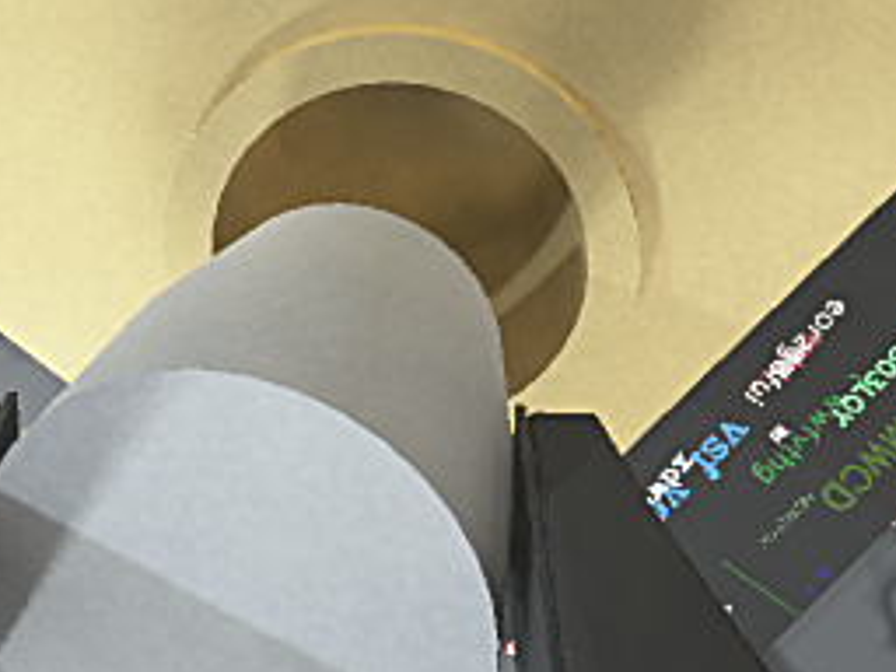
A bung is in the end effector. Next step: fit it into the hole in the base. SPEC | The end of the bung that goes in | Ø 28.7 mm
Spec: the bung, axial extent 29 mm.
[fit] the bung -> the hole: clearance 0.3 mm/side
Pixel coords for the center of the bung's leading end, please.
x=351, y=343

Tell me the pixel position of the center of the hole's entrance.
x=397, y=260

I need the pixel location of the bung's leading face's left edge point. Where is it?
x=209, y=302

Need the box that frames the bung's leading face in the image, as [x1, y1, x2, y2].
[208, 204, 501, 476]

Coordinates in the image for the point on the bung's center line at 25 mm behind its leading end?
x=250, y=563

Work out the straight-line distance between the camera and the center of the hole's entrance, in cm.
11.2 cm

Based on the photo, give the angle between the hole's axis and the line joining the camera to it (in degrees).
28°

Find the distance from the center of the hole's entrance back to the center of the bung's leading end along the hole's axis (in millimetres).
4.6 mm

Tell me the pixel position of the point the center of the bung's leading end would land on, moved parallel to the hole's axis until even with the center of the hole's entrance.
x=358, y=312

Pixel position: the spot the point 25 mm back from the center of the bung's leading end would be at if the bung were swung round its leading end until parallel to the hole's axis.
x=301, y=571

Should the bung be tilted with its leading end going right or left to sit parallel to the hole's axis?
Left

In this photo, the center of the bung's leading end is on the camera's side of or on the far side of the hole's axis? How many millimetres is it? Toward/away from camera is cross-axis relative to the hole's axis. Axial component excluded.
Far side, 5.1 mm

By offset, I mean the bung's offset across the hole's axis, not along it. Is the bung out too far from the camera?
Yes

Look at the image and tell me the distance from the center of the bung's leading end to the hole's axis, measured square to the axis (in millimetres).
5.6 mm
